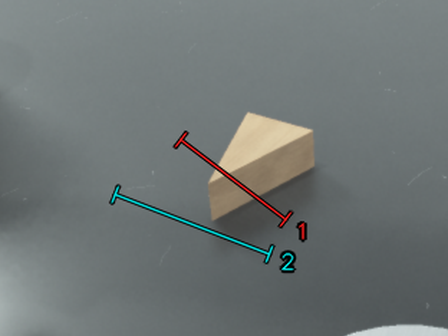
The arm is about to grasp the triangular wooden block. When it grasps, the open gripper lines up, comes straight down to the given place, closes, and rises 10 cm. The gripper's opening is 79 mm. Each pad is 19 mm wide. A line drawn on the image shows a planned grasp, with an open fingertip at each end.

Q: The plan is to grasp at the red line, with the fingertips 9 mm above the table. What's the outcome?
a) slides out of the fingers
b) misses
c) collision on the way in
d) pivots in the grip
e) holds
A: e
